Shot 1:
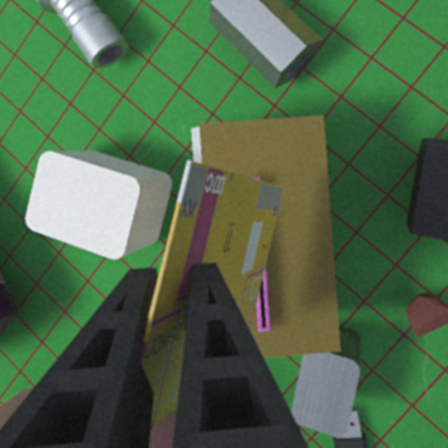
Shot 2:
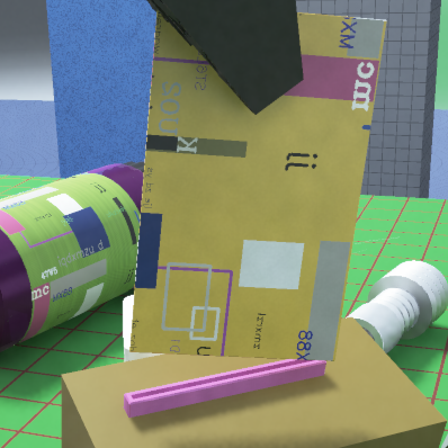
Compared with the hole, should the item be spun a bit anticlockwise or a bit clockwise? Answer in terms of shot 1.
anticlockwise
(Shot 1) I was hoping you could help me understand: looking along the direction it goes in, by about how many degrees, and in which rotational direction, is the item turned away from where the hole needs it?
17° clockwise
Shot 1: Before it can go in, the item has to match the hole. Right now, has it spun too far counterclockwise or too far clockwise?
clockwise
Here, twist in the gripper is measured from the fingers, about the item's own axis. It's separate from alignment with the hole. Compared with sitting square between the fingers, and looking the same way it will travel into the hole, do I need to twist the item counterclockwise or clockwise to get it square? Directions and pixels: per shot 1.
counterclockwise
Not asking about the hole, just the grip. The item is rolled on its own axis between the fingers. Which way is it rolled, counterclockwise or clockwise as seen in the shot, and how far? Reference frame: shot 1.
Clockwise, 18°
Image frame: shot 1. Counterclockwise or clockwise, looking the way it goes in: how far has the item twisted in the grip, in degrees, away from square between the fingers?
clockwise, 18 degrees
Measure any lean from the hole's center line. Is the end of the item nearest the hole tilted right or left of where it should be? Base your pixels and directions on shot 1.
right
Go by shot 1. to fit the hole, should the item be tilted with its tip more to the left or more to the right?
left
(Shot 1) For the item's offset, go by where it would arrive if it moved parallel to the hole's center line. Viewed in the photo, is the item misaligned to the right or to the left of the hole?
Right
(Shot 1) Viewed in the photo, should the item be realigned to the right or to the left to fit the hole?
Left
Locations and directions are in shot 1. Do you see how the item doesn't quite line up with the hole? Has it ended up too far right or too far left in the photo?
It's ended up too far right.
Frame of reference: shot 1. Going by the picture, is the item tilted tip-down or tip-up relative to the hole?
tip-down
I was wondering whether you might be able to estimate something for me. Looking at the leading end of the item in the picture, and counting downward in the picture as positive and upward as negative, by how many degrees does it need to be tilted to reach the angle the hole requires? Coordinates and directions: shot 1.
-7°
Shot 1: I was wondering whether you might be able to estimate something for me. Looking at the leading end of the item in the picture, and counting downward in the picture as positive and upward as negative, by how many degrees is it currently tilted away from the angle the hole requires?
+7°
